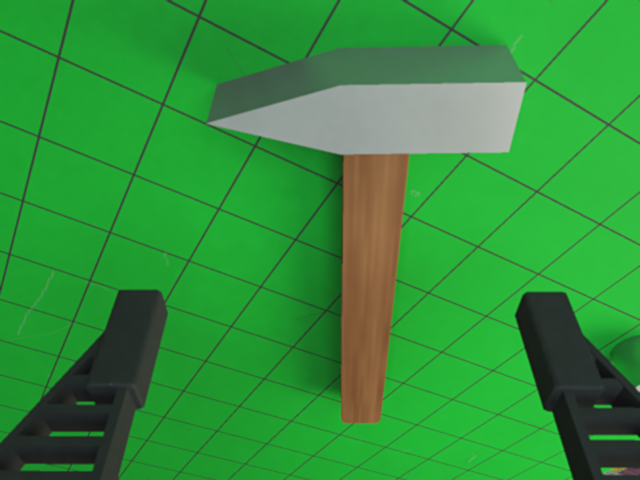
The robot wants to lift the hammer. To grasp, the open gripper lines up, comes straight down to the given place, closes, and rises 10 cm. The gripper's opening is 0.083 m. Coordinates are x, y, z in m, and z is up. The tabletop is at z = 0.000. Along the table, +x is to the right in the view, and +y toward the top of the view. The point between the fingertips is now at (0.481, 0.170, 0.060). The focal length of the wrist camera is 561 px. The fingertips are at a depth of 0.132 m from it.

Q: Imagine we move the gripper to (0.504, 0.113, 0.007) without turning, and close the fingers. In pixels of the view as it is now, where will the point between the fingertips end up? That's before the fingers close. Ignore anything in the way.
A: (395, 290)

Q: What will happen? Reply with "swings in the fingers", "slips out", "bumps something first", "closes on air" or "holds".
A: swings in the fingers

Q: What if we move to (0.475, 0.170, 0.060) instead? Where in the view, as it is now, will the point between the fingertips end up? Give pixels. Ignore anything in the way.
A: (313, 302)

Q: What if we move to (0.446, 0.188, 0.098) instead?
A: (137, 410)
